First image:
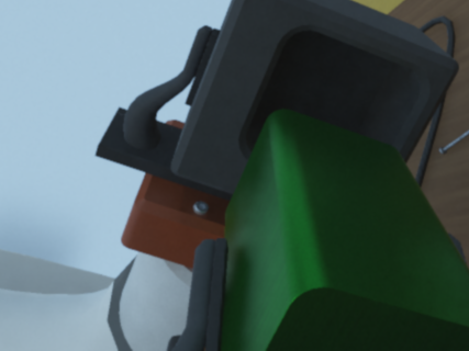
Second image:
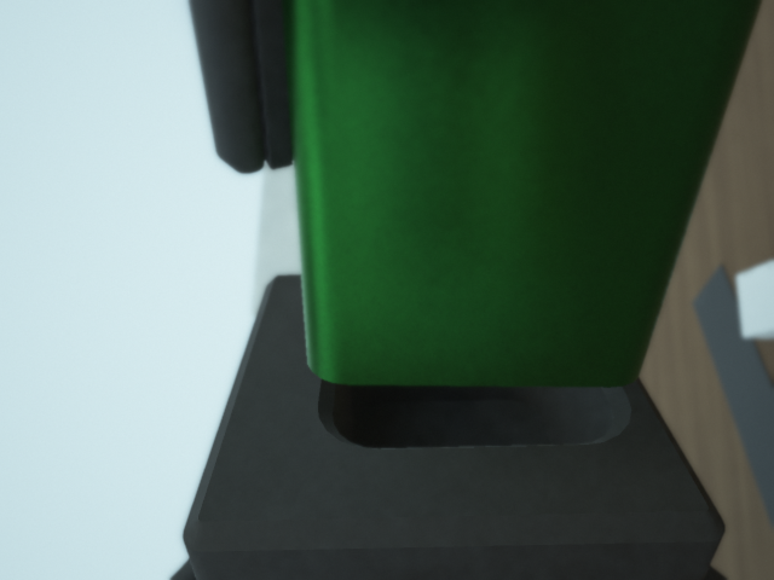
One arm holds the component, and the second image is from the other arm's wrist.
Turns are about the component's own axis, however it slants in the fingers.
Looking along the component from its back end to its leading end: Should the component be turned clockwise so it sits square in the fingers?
no
